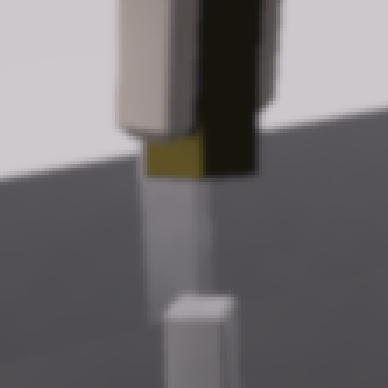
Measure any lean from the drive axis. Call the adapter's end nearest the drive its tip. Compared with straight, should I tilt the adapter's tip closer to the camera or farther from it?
Farther from the camera.
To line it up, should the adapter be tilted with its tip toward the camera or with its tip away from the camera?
Tilt it 5.7° with its tip away from the camera.
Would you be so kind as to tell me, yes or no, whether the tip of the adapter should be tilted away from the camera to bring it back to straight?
Yes
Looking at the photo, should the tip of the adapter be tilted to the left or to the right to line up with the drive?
To the right.
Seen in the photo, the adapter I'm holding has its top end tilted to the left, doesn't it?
No
